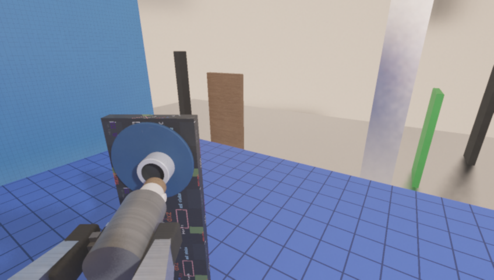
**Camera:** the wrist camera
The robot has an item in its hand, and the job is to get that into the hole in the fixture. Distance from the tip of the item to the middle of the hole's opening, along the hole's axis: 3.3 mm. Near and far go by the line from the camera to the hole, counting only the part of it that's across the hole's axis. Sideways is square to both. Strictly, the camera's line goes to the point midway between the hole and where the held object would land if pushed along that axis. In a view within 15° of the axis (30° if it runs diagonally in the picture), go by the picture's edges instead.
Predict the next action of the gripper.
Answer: Tilt the item's rear end 6° left and 6° to the far side, pivoting on its tip. Move the item 7 mm left and 4 mm to the near side. Then guide it straight in.
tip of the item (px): (155, 186)
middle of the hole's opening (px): (152, 173)
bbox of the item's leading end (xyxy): [144, 177, 166, 195]
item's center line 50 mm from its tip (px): (127, 242)
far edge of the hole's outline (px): (146, 181)
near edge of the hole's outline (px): (159, 166)
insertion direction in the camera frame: [0.05, -0.35, 0.94]
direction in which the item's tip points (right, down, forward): [-0.10, -0.34, 0.94]
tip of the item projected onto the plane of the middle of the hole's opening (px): (157, 183)
